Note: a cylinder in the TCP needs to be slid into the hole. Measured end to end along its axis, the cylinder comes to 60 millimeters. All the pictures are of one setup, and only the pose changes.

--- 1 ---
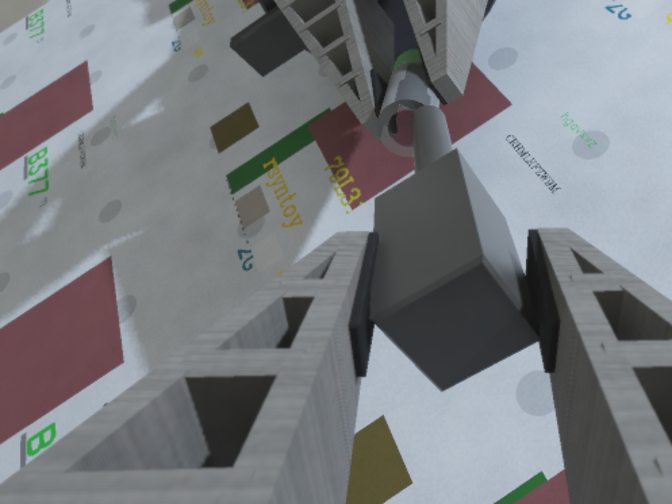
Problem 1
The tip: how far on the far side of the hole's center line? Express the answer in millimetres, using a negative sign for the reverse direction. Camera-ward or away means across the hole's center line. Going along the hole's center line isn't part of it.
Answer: -3.0

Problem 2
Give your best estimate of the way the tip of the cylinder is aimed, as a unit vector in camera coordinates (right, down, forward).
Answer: [-0.11, -0.52, 0.85]

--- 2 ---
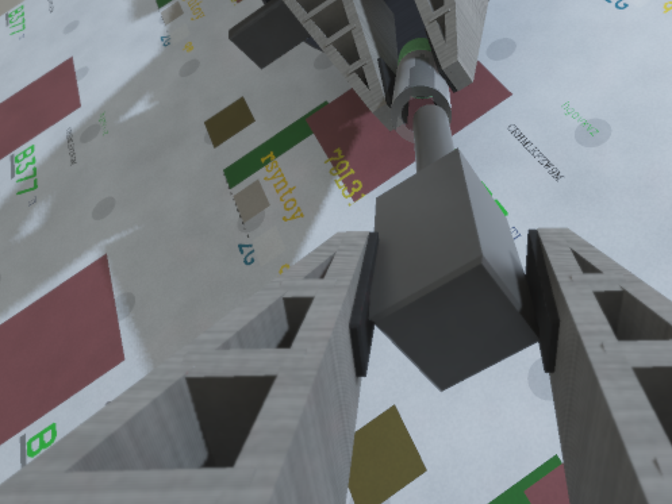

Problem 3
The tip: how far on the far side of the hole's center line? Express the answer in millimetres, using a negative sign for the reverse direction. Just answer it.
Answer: -0.3

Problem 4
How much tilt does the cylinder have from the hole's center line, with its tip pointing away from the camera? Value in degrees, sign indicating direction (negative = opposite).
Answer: 0

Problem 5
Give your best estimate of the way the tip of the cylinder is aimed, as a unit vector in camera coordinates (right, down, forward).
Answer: [-0.11, -0.52, 0.85]

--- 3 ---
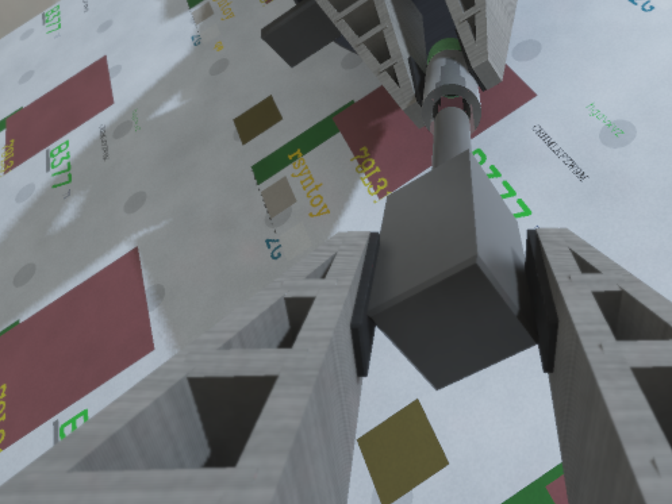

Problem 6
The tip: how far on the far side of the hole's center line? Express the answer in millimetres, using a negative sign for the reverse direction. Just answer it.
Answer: 0.0

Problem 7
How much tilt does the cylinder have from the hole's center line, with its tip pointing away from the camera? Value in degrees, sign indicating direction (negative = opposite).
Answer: 0

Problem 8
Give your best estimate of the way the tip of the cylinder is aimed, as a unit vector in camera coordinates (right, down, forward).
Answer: [-0.03, -0.51, 0.86]

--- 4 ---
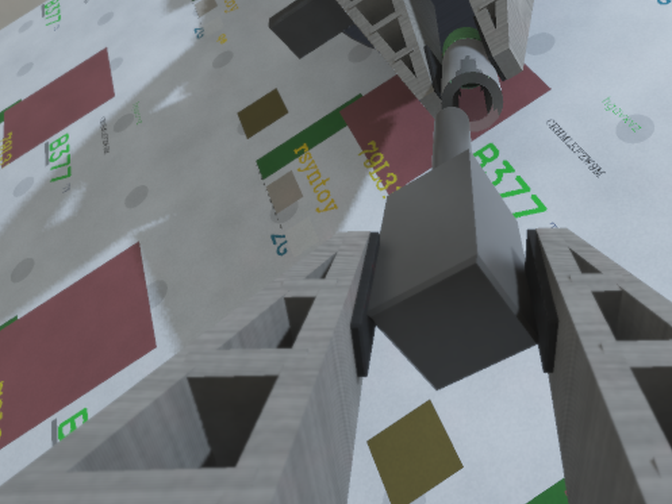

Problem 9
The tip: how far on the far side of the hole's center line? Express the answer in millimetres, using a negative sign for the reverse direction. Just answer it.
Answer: 3.2

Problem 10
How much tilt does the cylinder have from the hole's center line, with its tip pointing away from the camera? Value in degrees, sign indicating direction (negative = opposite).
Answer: 0

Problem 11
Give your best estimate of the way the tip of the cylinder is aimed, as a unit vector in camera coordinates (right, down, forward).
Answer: [-0.03, -0.51, 0.86]

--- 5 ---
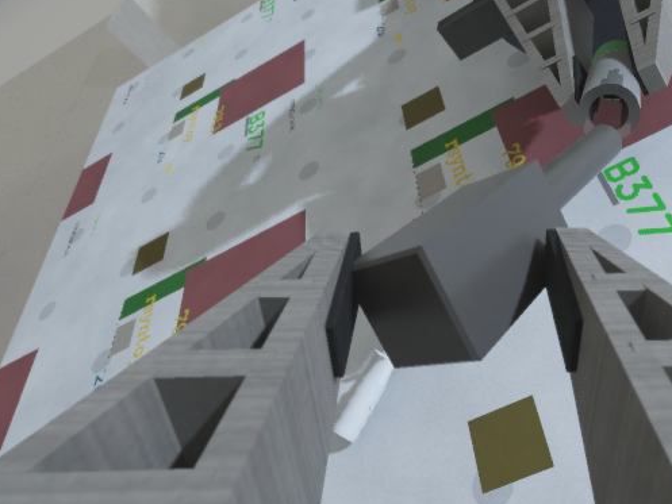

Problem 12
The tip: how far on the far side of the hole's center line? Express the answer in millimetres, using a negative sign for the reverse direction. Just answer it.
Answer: 1.7

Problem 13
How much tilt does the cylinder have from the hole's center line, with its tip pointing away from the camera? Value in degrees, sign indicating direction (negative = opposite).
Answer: 0

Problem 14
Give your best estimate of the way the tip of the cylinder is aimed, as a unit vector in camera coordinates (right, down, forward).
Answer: [0.54, -0.41, 0.74]

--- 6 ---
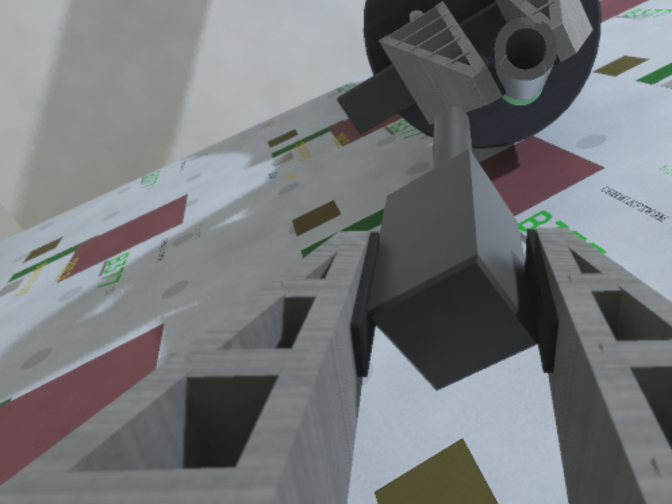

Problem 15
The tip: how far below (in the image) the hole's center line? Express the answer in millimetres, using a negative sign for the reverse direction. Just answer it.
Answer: 14.6

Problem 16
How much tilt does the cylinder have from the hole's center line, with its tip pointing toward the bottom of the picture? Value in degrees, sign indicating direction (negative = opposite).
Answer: -26

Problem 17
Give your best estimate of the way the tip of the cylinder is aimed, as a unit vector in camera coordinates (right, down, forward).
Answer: [-0.03, -0.51, 0.86]

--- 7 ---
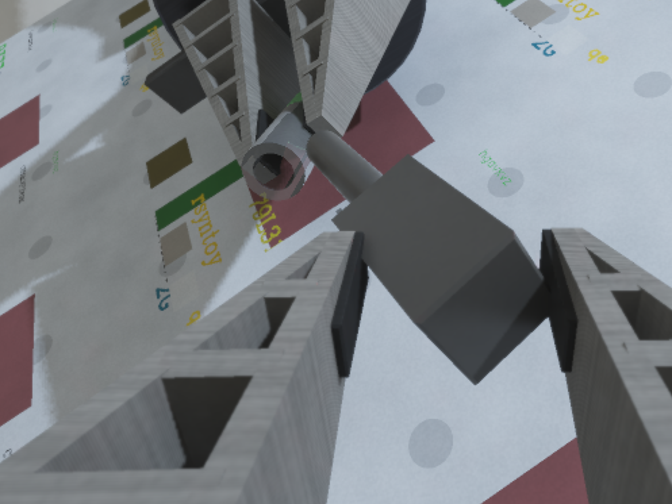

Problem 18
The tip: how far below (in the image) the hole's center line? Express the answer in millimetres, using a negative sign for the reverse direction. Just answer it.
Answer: -5.5

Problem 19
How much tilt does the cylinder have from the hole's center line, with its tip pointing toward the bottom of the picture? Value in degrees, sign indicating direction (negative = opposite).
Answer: 1

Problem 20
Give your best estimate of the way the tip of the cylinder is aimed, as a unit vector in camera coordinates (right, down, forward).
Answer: [-0.50, -0.40, 0.77]
